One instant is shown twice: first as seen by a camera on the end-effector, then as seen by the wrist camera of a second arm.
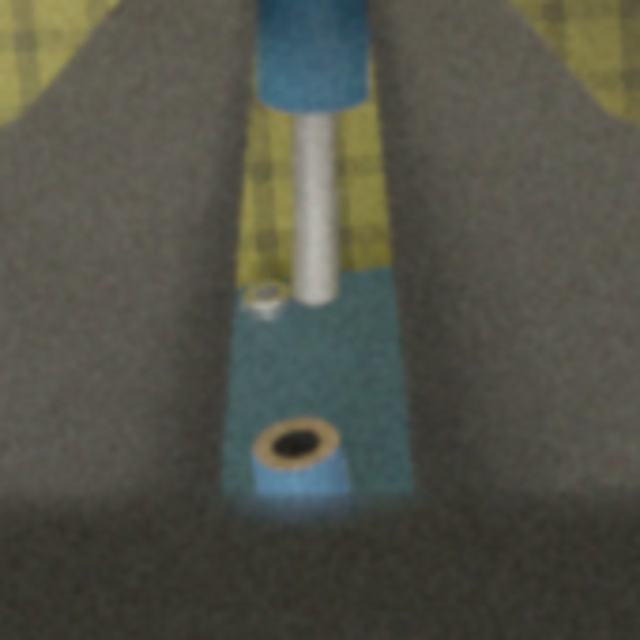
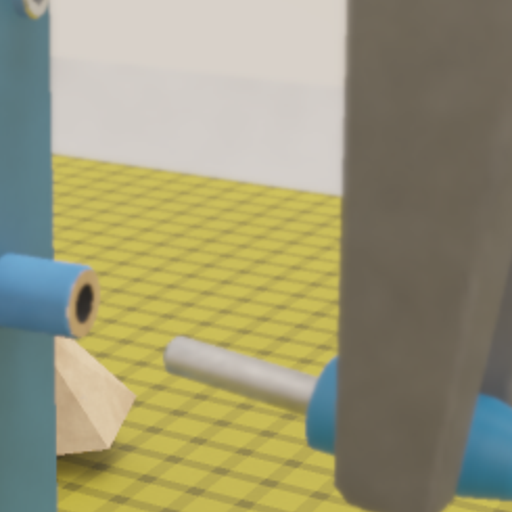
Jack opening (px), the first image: x=296, y=444
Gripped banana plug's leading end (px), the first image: x=315, y=298
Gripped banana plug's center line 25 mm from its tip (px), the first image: x=312, y=13
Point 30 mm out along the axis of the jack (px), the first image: x=243, y=113
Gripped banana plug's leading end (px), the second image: x=170, y=353
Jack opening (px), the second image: x=84, y=303
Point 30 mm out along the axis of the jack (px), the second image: x=356, y=348
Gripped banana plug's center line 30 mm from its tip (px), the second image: x=445, y=438
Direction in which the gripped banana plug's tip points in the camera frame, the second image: [-0.82, -0.30, 0.49]
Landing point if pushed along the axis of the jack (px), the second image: x=69, y=335
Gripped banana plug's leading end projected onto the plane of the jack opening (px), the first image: x=334, y=422
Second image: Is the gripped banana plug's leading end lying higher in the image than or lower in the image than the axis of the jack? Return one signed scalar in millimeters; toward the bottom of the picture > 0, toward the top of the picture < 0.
3.6
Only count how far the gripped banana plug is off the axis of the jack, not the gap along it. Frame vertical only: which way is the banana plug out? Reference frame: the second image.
Toward the bottom
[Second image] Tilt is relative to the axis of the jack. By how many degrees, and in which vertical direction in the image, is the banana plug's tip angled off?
6° up
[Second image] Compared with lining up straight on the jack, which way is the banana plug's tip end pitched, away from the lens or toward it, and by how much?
Away from the lens, 6°
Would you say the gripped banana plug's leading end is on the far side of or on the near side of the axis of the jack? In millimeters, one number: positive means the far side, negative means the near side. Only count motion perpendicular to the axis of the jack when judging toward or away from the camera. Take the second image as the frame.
-2.1
